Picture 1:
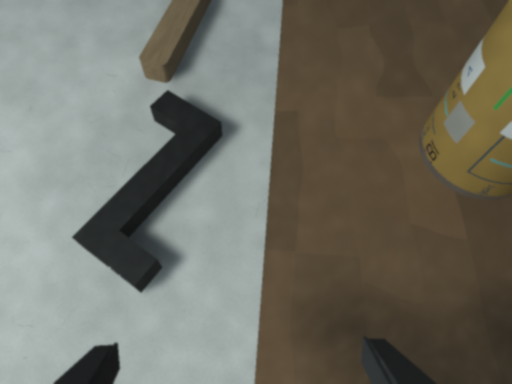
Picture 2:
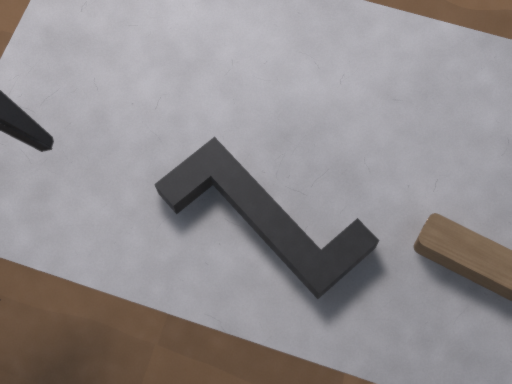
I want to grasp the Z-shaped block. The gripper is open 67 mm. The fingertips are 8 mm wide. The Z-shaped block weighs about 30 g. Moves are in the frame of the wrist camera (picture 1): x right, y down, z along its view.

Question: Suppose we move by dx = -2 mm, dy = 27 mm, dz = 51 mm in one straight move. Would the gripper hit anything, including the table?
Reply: No

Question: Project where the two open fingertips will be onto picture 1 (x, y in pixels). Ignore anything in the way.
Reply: (160, 367) and (322, 362)
